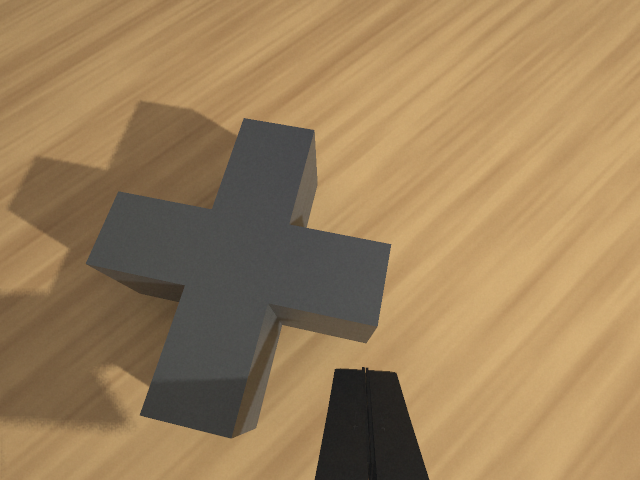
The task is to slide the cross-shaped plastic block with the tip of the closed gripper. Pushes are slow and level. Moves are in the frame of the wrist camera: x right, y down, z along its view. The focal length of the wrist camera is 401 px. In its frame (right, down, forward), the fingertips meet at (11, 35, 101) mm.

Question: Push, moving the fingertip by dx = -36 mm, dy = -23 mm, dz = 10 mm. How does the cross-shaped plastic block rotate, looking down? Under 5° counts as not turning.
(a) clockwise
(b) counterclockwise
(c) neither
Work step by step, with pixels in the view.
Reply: The push goes from (363, 380) to (228, 283).
In the view, it goes mostly left.
The center of mass is at (249, 272). Projected to the push's height, it's at (242, 260).
The push's line passes below the center of mass.
Pushing left, below the center of mass, turns it clockwise.
Answer: a

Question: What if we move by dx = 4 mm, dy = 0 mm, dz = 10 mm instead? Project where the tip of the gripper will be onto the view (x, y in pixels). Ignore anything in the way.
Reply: (375, 367)
